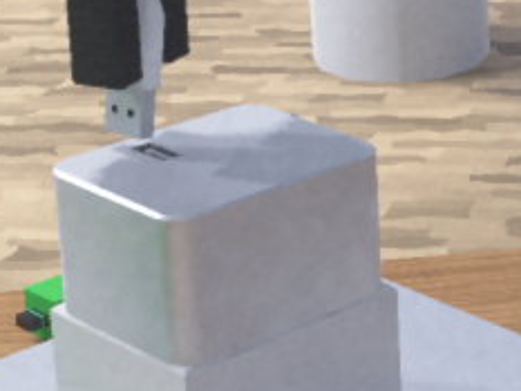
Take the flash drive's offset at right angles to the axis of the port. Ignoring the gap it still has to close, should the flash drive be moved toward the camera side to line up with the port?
Yes
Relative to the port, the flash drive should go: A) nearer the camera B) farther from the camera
A
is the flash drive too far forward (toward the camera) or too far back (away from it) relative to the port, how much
too far back, 2.8 mm
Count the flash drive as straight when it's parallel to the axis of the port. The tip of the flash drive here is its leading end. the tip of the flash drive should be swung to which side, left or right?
right
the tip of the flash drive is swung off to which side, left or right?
left
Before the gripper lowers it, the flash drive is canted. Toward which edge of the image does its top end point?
Right
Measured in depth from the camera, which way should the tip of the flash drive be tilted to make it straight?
Away from the camera
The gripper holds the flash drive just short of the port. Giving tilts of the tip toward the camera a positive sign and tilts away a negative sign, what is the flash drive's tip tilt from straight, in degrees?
+4.5°
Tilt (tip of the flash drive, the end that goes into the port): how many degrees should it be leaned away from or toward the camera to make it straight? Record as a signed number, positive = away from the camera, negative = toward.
4.5°
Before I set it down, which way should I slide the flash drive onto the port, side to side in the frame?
Right
